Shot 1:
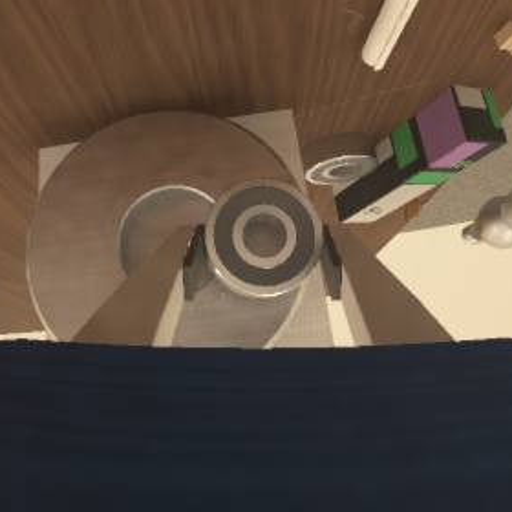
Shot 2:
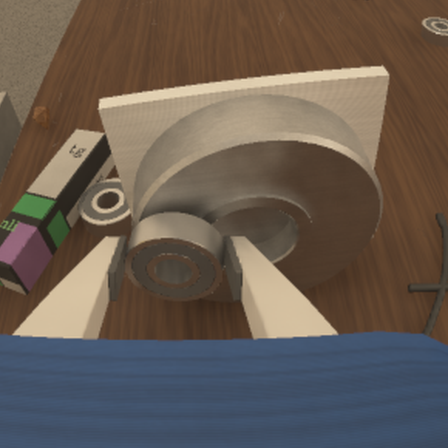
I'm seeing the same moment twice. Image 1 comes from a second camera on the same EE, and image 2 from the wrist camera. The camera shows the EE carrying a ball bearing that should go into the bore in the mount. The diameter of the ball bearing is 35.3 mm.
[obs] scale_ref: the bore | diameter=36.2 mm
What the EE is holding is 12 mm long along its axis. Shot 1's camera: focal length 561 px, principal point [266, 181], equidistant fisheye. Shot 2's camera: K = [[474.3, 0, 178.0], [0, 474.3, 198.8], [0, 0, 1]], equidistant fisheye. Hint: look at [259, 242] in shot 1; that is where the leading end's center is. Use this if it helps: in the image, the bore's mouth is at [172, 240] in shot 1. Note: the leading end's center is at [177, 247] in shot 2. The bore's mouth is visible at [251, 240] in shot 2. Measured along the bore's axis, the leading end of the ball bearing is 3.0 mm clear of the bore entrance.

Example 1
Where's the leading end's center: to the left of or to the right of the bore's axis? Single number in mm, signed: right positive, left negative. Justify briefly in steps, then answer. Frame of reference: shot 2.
Leading end at [177, 247], bore at [251, 240]
Gap along the axis ≈ 3.0 mm
Pushed straight in, it lands at [176, 240]
Its miss has a component of 74.3 px left
Scale that way ≈ 2.66 px/mm
Offset = 74.3 / 2.66 = 27.9 mm
Answer: -27.9
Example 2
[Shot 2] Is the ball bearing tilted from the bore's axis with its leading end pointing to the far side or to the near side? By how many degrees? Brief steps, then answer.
Leading end at [177, 247]
10 mm back along its center line: [173, 267]
If it were straight, that would be at [178, 269]
The difference has a component of 1.5 px to the near side
At about 1.65 px/mm, that's 1.5 / 1.65 = 0.9 mm
Its tail end leans asin(0.9 / 10) = 5° that way, so its leading end points to the far side
Answer: 5 deg to the far side
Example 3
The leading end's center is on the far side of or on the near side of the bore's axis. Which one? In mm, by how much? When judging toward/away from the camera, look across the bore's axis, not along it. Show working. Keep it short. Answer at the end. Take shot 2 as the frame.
Shot 2: leading end at [177, 247], bore at [251, 240]
Shot 1: leading end at [259, 242], bore at [172, 240]
Let g be the gap along the axis, d the offset away from shot 2's camera, and s the offset to the right in shot 2
s ≈ -27.9 mm
In shot 2 it looks -2.4 mm out along the axis: 0.79 g + 0.61 d + 0.06 s = -2.4
In shot 1 it looks -17.0 mm out along the axis: 0.3 g + 0.82 d + 0.49 s = -17.0
Solving: g = 3.1 mm, d = -5.2 mm
Answer: 5.2 mm to the near side
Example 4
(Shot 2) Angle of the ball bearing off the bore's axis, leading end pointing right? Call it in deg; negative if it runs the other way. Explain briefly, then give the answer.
Leading end at [177, 247]
10 mm back along its center line: [173, 267]
If it were straight, that would be at [178, 269]
The difference has a component of 3.9 px left
At about 2.8 px/mm, that's 3.9 / 2.8 = 1.4 mm
Its tail end leans asin(1.4 / 10) = 8° that way, so its leading end points right
Answer: 8
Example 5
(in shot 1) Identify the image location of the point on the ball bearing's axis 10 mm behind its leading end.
[263, 236]
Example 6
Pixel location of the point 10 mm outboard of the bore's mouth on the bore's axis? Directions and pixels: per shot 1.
[166, 232]
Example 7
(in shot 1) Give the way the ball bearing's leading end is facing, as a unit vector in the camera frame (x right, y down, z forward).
[-0.13, 0.27, 0.96]
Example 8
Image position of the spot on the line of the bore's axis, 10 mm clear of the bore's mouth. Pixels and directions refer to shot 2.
[255, 261]
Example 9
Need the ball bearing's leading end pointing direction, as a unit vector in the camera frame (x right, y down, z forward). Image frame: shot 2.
[0.11, -0.66, 0.74]
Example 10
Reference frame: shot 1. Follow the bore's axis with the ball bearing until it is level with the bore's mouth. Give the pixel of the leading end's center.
[260, 244]
